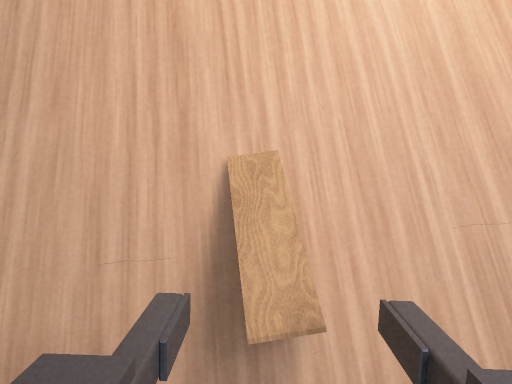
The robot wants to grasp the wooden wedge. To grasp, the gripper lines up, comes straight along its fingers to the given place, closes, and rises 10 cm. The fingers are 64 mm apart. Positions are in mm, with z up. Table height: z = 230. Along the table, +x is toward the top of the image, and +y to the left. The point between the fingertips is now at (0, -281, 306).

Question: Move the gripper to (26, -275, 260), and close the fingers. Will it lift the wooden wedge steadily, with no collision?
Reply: Yes.

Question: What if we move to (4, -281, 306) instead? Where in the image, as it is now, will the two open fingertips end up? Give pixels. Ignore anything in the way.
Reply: (191, 295) and (376, 301)

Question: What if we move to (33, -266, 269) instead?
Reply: (177, 232) and (312, 236)

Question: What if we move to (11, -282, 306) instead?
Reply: (197, 275) and (379, 281)
